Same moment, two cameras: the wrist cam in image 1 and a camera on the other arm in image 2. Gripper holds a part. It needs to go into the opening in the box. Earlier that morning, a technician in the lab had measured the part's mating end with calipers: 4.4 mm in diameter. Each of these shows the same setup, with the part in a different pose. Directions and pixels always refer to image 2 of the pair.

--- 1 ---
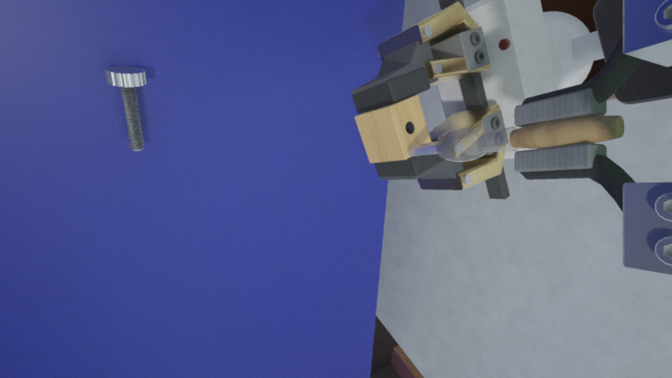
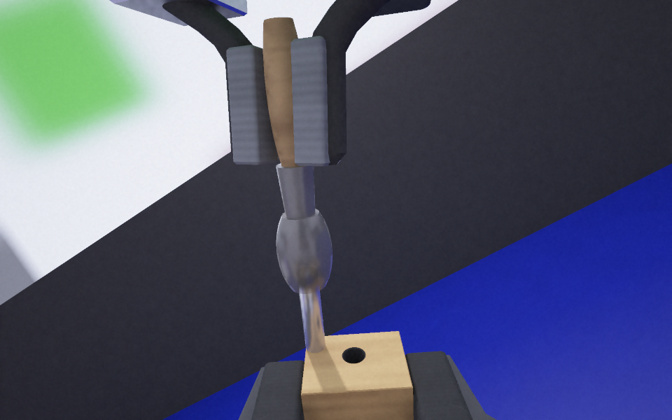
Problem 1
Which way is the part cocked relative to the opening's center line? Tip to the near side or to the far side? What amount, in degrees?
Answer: Near side, 1°
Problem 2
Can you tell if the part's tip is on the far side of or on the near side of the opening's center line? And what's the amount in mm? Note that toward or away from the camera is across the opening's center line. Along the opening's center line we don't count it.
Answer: Far side, 4 mm
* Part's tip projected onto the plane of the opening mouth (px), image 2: [315, 347]

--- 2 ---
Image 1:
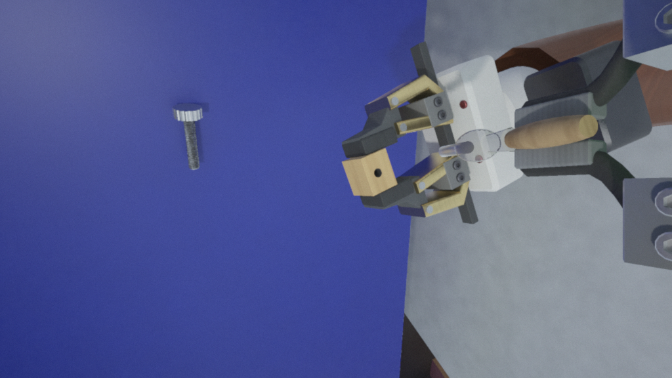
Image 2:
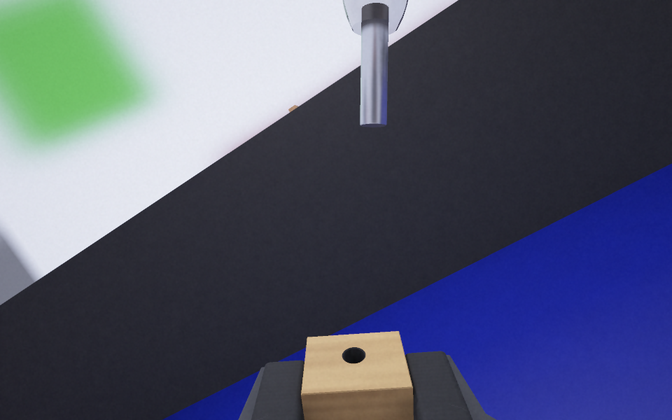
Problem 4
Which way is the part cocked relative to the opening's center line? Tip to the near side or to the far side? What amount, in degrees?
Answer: Near side, 15°
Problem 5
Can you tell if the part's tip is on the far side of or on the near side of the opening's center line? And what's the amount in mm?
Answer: Near side, 2 mm
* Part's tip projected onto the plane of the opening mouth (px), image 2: [384, 362]

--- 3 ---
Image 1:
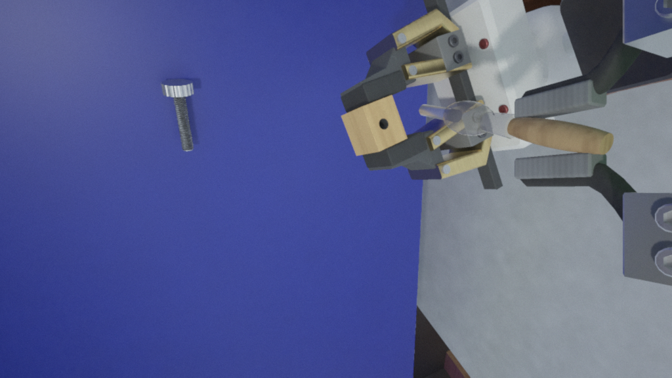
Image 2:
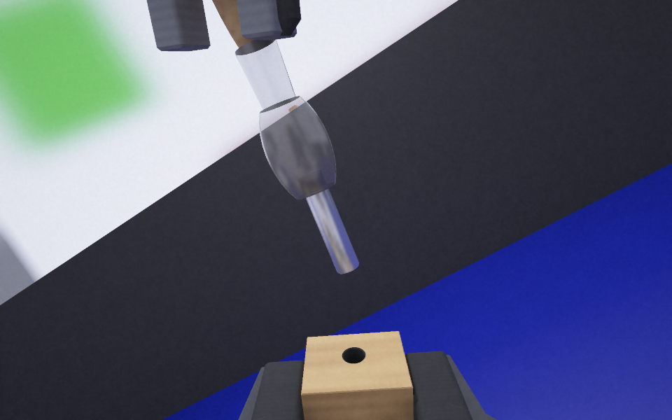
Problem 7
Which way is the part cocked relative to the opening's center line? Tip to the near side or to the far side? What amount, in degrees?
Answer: Near side, 7°
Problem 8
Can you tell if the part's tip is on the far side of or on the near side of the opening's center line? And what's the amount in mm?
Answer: Near side, 4 mm
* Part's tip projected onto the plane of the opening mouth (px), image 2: [356, 368]

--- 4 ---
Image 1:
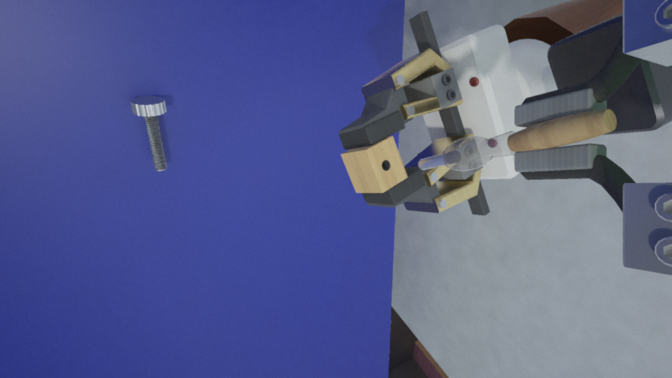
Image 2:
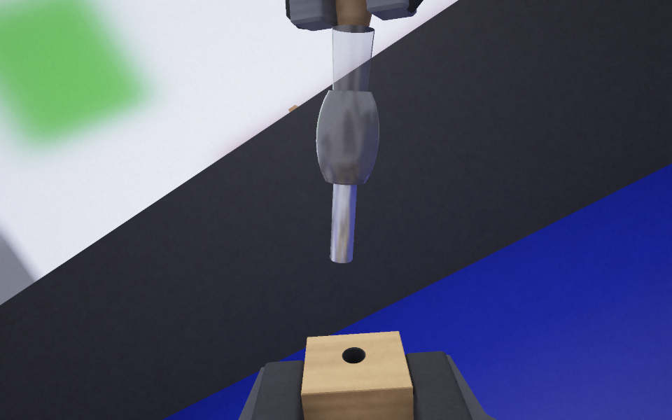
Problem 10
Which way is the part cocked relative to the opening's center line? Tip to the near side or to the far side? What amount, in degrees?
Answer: Near side, 4°
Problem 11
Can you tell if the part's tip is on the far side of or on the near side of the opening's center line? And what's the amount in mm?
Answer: 0 mm
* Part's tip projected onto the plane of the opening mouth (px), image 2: [349, 354]

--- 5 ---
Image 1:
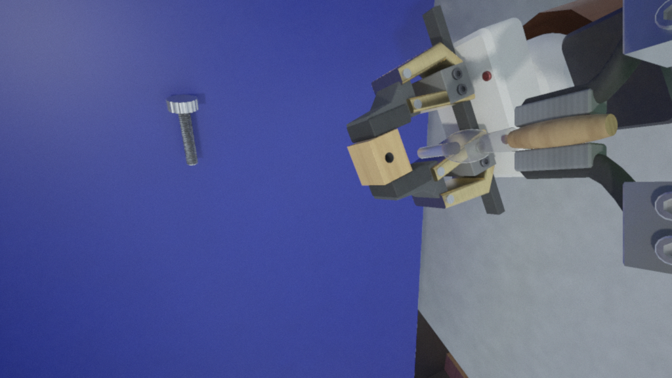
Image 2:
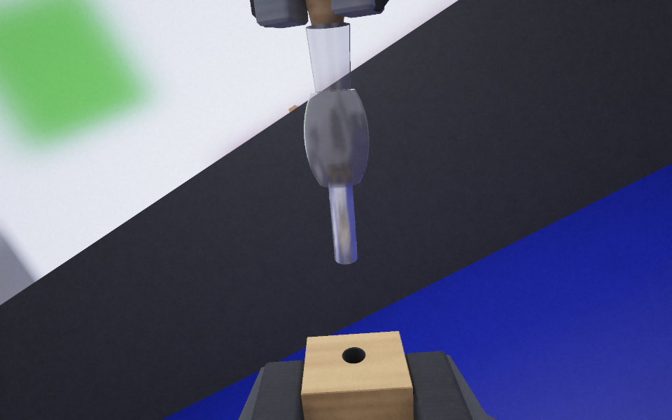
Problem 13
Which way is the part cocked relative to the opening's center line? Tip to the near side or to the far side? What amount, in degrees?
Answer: 0°
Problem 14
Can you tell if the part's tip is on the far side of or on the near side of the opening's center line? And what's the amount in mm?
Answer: 0 mm
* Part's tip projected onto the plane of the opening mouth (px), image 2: [353, 355]

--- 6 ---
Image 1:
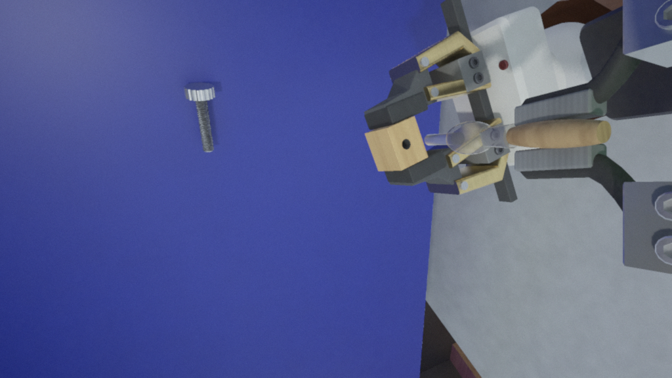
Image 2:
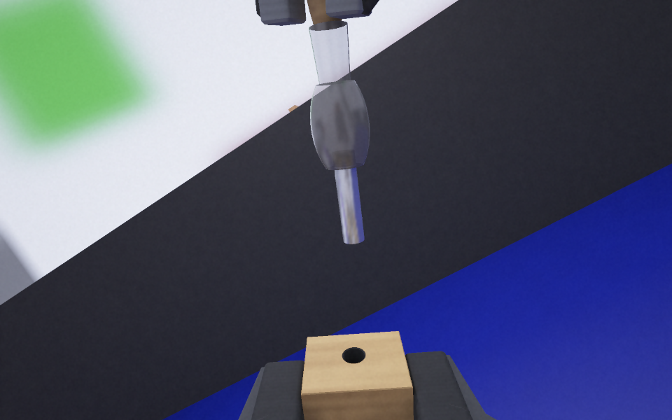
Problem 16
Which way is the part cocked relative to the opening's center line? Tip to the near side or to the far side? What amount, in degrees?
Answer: Near side, 5°
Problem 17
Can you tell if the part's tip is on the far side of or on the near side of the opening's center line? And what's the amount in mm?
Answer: Far side, 6 mm
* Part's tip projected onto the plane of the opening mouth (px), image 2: [360, 336]
